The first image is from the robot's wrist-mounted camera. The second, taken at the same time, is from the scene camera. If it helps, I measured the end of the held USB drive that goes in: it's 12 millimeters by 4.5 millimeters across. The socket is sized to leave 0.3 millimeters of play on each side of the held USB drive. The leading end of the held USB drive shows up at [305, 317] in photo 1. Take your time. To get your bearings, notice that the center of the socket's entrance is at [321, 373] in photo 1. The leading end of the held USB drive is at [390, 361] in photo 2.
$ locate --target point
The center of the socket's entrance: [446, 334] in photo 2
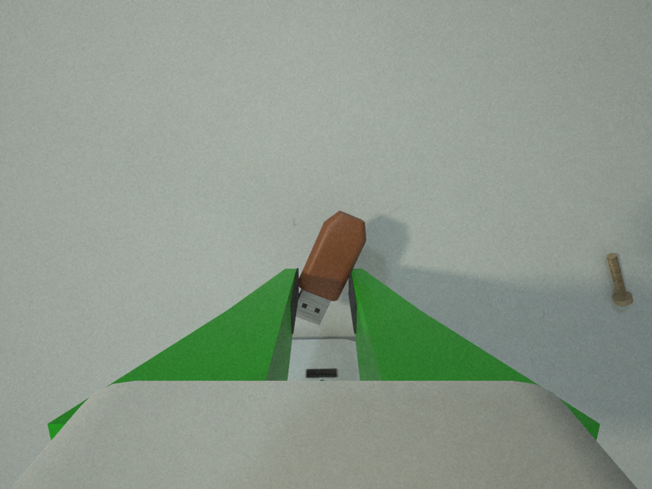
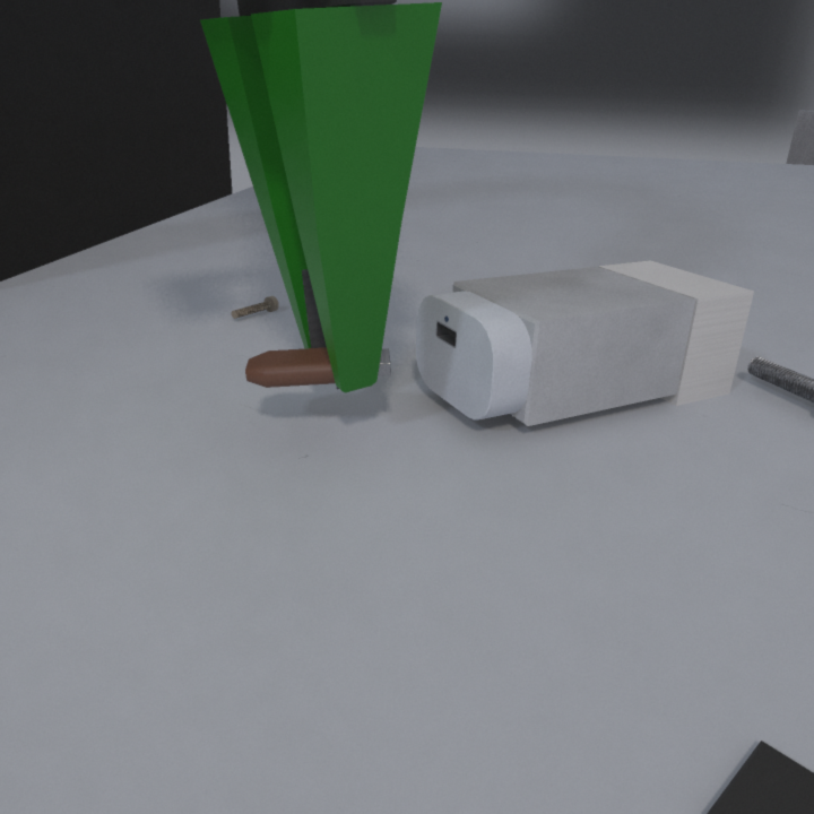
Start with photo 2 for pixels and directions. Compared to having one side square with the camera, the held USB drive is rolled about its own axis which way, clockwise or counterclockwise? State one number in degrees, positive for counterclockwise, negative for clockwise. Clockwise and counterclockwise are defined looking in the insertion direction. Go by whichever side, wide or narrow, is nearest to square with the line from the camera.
-23
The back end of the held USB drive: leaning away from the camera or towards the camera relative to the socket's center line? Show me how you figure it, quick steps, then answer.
If it were straight, the held USB drive would be seen about 65° from end-on
It's seen about 88° from end-on
Its back end leans 88 - 65 = 23° away from the camera, so its tip points towards the camera
Answer: Away
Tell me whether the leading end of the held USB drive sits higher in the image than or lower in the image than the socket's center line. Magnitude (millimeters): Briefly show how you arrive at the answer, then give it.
Tip at [390, 361], socket at [446, 334]
Gap along the axis ≈ 23.9 mm
Pushed straight in, it lands at [454, 351]
Its miss has a component of 18.8 px down in the image
Scale that way ≈ 3.02 px/mm
Offset = 18.8 / 3.02 = 6.2 mm
Answer: Lower, 6.2 mm
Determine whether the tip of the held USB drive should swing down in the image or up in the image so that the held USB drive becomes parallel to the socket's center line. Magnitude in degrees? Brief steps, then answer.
Tip at [390, 361]
30 mm back along its center line: [294, 367]
If it were straight, that would be at [299, 375]
The difference has a component of 8.7 px up in the image
At about 3.28 px/mm, that's 8.7 / 3.28 = 2.7 mm
Its back end leans asin(2.7 / 30) = 5° that way, so its tip points down in the image
Answer: Up, 5°
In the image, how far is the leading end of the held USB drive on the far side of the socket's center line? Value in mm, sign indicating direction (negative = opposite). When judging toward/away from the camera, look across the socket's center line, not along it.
-4.2
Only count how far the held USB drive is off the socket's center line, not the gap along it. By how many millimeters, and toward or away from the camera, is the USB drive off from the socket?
4.2 mm toward the camera.
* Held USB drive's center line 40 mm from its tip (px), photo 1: [346, 227]
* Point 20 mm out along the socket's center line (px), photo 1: [321, 331]
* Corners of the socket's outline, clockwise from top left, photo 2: [437, 321], [456, 332], [455, 347], [436, 335]
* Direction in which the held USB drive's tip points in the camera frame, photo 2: [1.00, -0.06, 0.05]
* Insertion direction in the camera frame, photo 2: [0.89, -0.16, 0.43]
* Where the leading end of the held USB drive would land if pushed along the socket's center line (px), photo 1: [306, 366]
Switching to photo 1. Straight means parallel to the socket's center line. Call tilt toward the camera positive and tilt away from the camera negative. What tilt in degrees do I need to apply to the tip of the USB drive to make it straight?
-4°
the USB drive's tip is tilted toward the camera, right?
yes
